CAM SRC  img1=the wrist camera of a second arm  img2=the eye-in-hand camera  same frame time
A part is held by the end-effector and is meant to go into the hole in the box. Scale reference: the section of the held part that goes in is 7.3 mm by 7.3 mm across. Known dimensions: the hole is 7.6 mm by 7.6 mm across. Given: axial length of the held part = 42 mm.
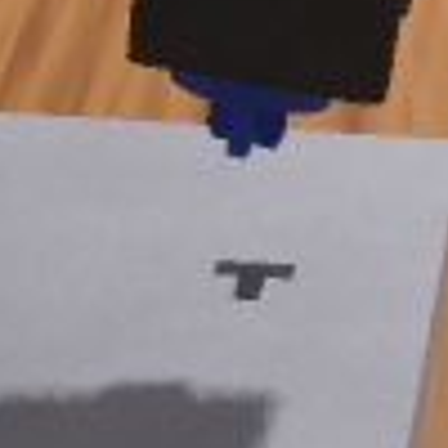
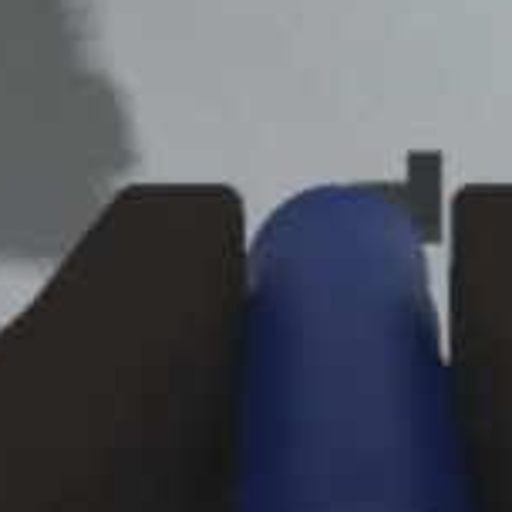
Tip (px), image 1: x=241, y=146
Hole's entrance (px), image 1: x=250, y=280
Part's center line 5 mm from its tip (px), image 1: x=249, y=95
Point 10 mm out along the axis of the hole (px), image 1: x=249, y=186
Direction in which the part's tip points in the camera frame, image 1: [-0.19, 0.91, 0.38]
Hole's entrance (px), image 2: x=393, y=197
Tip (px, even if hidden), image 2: x=333, y=251
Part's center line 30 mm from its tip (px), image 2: x=351, y=494
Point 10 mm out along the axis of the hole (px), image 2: x=392, y=231
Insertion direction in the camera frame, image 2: [0.00, -0.12, 0.99]
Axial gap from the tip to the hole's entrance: 16 mm
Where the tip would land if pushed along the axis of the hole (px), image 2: x=342, y=195
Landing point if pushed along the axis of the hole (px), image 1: x=242, y=300
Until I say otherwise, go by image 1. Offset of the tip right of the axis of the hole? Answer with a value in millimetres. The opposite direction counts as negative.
-1
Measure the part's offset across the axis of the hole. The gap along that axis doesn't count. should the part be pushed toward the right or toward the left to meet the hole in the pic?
toward the right
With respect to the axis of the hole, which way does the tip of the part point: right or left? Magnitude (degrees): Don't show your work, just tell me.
Left, 9 deg
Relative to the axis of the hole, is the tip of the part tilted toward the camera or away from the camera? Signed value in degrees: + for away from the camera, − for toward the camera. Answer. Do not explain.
-3
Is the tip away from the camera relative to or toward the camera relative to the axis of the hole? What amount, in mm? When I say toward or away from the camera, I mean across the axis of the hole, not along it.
Toward, 4 mm
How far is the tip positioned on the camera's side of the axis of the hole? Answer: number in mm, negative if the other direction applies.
4
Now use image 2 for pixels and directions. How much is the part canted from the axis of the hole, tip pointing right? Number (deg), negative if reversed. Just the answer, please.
-4
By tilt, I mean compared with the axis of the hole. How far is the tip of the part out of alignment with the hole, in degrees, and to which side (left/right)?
4 degrees, left
